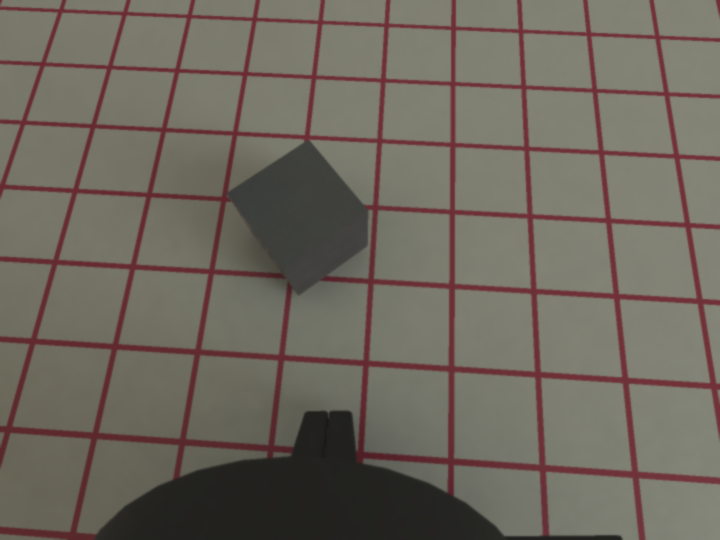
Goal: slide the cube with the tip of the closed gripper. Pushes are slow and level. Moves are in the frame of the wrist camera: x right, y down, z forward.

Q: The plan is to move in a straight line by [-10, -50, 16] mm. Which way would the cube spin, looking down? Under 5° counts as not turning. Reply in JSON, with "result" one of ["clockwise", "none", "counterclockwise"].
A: {"result": "clockwise"}
